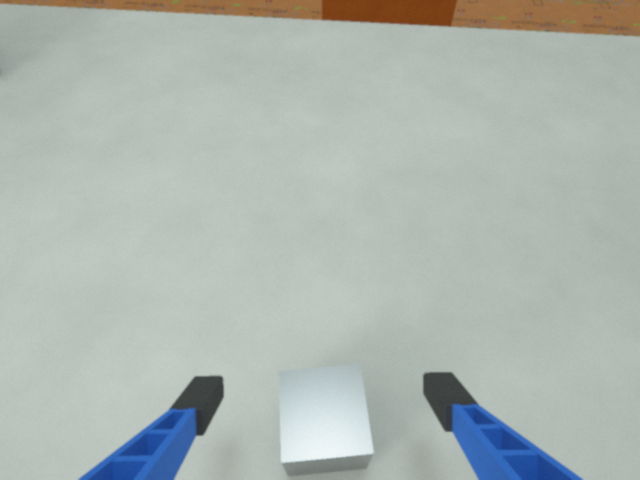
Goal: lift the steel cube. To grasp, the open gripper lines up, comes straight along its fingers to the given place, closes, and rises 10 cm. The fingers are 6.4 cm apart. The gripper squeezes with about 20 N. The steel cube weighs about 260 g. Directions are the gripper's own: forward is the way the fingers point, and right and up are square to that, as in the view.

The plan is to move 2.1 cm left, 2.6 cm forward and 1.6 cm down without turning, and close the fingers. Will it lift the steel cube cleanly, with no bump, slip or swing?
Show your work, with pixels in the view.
Open fingertips: [185, 400] and [351, 398]
Their height above the table: 2.7 cm
Way in: a finger hits the steel cube at [356, 417].
Answer: No

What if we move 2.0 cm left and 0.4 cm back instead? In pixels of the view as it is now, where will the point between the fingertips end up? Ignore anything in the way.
[261, 391]

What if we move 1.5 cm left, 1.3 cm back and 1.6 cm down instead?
[272, 458]

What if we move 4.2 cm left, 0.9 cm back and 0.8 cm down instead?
[184, 425]

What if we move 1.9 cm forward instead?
[323, 364]

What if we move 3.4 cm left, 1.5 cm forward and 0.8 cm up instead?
[228, 349]

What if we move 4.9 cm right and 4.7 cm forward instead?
[436, 340]

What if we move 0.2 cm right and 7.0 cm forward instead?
[327, 327]
